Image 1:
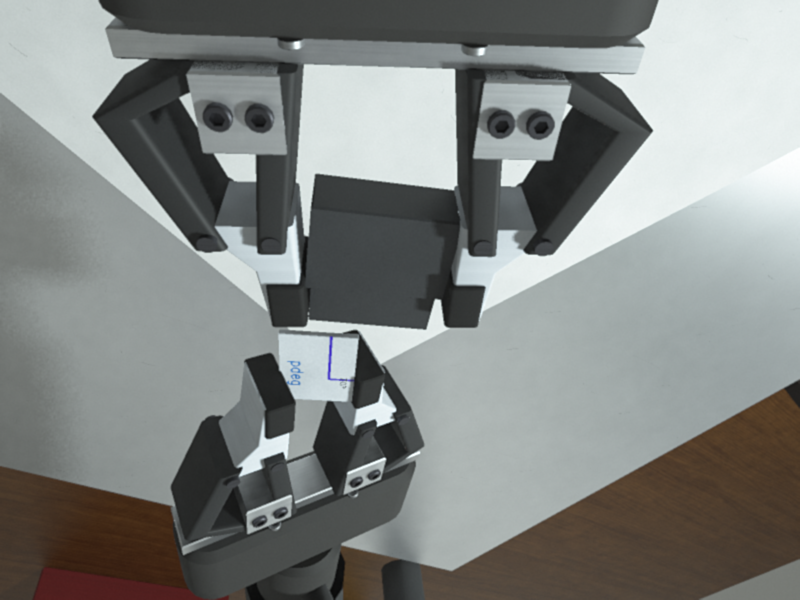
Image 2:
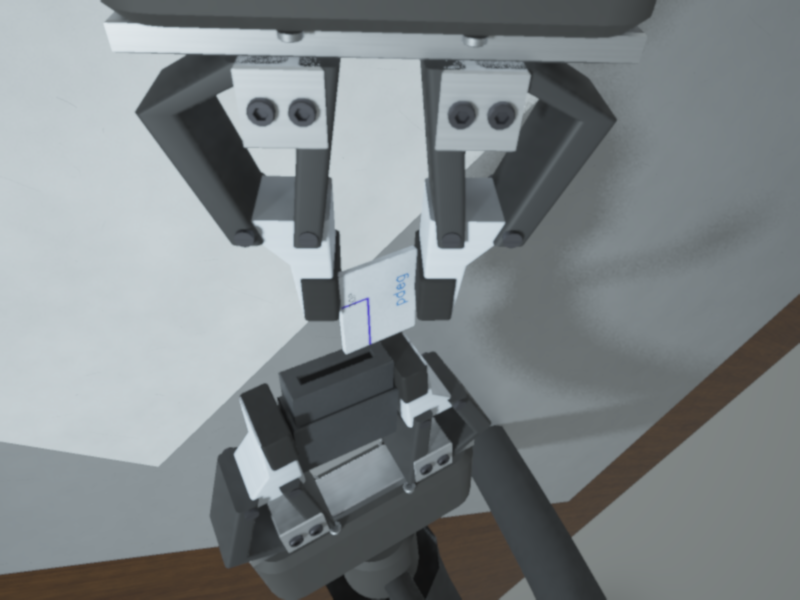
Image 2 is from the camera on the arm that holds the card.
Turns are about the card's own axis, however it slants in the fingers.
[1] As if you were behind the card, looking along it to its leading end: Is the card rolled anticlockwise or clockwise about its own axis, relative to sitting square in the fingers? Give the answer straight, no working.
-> Anticlockwise
